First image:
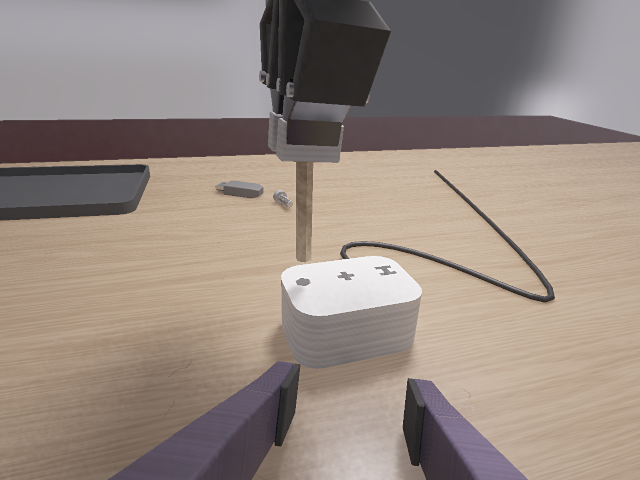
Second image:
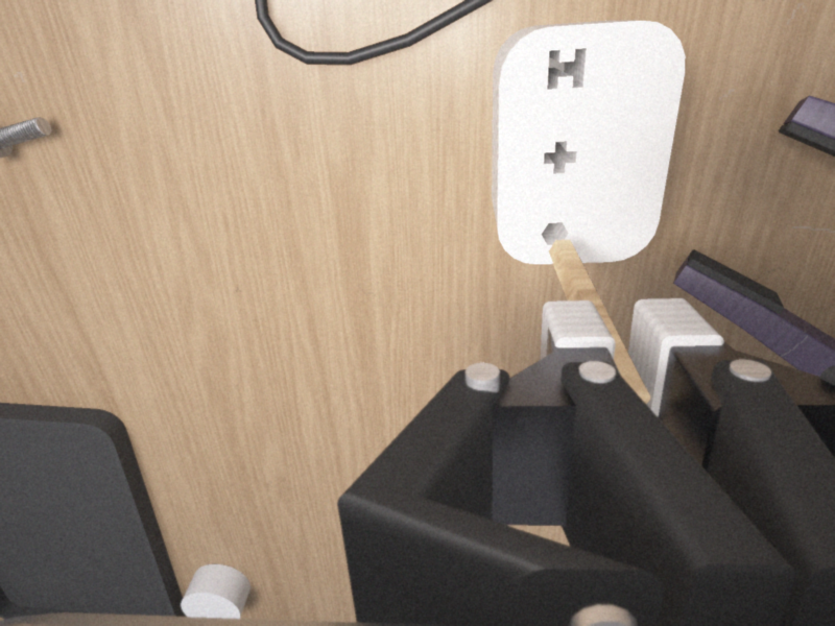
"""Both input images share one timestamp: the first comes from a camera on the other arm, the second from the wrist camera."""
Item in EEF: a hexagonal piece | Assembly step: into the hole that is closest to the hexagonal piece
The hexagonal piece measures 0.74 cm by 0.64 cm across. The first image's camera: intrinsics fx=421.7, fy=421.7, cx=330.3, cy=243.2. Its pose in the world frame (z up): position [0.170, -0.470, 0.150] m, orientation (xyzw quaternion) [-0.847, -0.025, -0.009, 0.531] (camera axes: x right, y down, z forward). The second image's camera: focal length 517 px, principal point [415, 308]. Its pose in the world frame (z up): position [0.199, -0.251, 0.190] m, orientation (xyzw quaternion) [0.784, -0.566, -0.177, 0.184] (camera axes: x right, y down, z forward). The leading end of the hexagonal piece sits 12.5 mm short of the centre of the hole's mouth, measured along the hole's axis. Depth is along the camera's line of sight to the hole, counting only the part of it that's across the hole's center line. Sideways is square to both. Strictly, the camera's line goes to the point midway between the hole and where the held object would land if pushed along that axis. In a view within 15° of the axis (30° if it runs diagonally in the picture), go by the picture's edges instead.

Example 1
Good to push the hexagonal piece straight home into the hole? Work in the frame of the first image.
Yes. It's lined up and straight, so guide it straight in.

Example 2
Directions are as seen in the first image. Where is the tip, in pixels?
[303, 258]

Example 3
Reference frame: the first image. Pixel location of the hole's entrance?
[303, 281]

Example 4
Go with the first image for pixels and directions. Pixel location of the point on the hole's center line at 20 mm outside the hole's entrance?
[303, 244]

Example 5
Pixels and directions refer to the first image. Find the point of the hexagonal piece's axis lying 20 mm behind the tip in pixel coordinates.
[304, 219]

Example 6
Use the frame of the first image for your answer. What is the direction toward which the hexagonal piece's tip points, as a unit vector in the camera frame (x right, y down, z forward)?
[-0.04, 0.90, 0.44]

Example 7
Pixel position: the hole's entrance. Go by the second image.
[554, 233]

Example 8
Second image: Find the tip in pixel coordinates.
[562, 250]

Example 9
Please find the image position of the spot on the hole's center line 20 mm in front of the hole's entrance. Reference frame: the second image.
[567, 262]

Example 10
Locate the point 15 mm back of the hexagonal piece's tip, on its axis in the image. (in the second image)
[572, 274]

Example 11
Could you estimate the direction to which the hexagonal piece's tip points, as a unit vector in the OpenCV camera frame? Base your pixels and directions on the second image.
[0.07, -0.49, 0.87]

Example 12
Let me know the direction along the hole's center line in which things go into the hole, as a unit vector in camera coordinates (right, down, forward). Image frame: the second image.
[0.07, -0.49, 0.87]

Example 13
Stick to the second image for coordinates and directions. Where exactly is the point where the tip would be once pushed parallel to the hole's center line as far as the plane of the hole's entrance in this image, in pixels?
[554, 233]

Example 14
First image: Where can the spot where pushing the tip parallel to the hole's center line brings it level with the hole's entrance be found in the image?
[303, 281]
